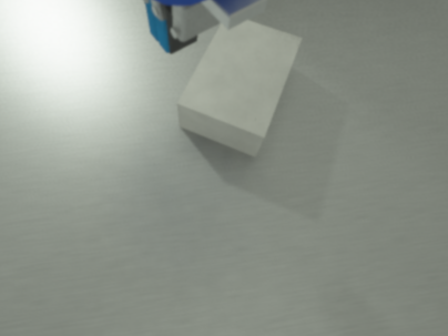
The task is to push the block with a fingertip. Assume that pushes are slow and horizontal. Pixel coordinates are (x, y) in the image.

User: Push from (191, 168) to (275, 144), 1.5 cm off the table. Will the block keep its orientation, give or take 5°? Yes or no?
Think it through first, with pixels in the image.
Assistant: In the image, it goes mostly right.
The center of mass is at (240, 82).
The push's line passes below the center of mass.
Pushing right, below the center of mass, turns it counterclockwise.
Answer: No
